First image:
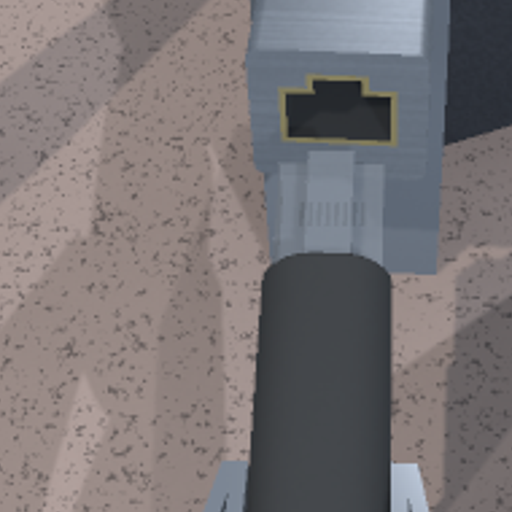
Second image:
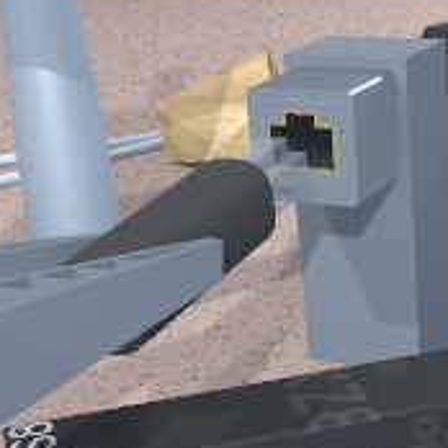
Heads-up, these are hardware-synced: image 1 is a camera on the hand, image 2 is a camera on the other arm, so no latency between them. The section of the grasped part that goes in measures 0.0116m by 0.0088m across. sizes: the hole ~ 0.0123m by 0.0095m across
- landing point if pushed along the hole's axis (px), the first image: (338, 125)
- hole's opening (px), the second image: (302, 147)
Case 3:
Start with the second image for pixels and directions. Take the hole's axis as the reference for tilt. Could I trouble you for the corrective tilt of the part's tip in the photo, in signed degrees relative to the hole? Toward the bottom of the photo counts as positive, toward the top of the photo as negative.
+5°
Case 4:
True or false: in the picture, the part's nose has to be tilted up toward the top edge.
False
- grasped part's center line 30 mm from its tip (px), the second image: (193, 234)
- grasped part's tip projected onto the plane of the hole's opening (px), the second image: (302, 154)
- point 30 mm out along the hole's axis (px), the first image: (315, 319)
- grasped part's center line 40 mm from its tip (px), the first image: (319, 499)
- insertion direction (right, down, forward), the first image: [0.07, -0.78, 0.63]
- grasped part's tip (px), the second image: (278, 168)
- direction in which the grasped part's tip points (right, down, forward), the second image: [0.37, -0.48, 0.79]
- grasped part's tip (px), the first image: (332, 180)
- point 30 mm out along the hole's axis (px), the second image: (213, 194)
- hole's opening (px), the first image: (338, 117)
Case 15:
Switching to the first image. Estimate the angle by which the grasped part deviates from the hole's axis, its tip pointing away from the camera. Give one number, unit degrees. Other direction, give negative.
-4
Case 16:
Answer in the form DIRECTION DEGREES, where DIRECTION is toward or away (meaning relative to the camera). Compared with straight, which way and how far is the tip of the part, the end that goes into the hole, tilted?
toward 4
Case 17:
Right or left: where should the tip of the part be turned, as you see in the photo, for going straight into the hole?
right
